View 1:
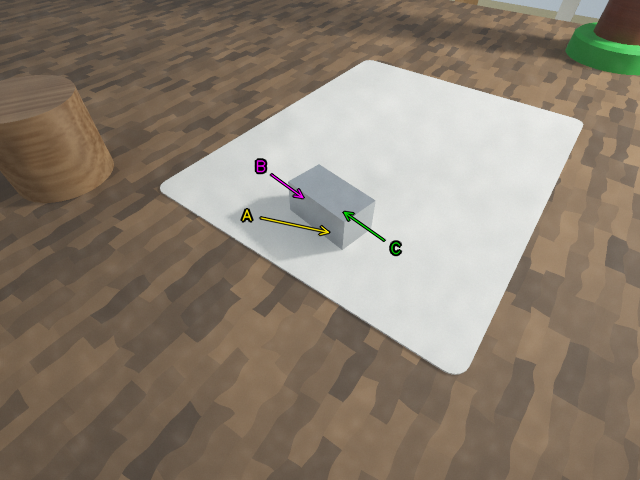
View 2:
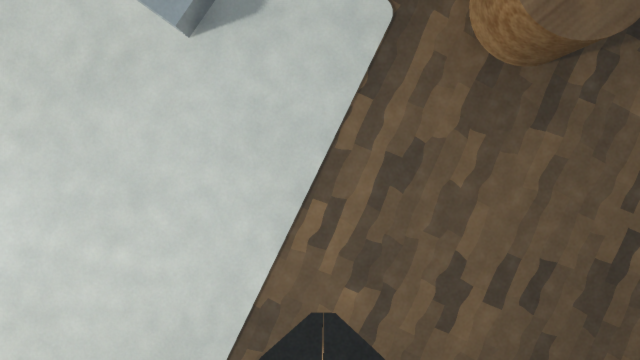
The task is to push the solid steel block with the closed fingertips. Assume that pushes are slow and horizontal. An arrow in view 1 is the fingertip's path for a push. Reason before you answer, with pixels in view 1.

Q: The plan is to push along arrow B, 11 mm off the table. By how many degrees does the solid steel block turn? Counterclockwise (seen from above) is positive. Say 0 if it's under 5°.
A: Center of mass: (330, 205)
Path: (271, 174) to (302, 197)
Looking along the push, its line passes 7 mm right of the center of mass.
Pushing on the right turns it counterclockwise.
Answer: 10
